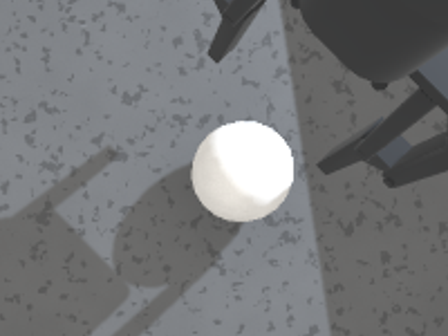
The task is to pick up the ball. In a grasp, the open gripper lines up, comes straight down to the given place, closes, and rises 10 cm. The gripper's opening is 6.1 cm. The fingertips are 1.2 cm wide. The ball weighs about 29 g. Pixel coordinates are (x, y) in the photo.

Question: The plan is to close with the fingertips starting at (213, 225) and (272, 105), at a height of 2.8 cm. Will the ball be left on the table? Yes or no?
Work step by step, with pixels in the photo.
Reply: Way in: clear.
The fingers overlap it by 1.8 cm from their tips.
Width at the pads: 4.3 cm
Once gripped, the pads press on it about 10° from head-on.
Weight: about 29 g
Center of mass: (242, 171), 0.2 cm horizontally from the middle of where it's gripped
The pads can hold that.
Answer: No
